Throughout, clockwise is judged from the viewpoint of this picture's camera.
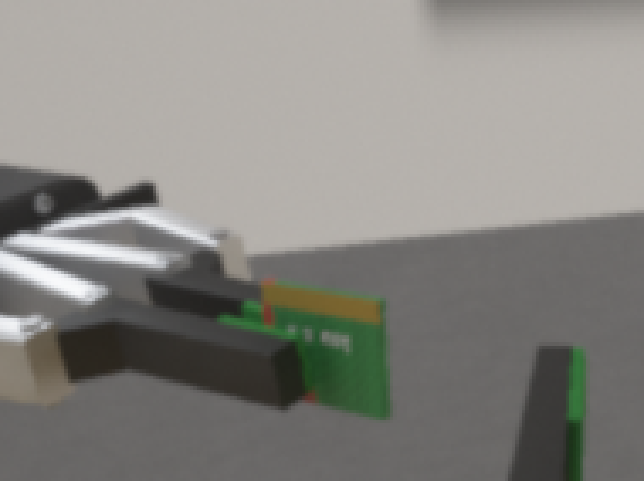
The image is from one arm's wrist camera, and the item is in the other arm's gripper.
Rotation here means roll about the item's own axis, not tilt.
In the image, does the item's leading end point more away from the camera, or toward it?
toward

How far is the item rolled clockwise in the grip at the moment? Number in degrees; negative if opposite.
+11

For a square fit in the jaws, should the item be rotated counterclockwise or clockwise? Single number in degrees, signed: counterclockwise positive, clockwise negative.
+11
